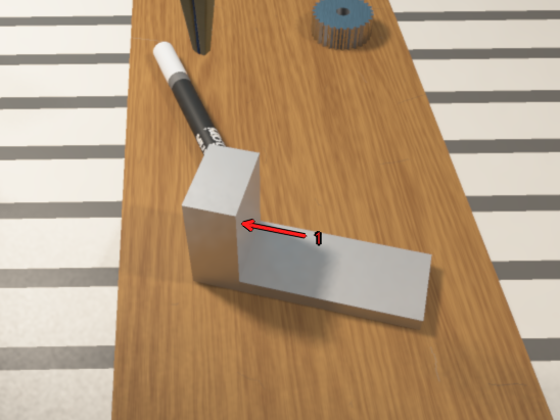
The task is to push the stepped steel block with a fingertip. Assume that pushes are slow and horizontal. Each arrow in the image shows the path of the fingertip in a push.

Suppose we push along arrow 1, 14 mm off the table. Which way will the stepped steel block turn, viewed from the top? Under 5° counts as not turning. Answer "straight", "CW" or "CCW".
CCW

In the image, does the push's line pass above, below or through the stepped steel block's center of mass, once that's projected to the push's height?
Above it

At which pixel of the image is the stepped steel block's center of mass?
(263, 238)

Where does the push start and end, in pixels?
From (304, 235) to (243, 223)
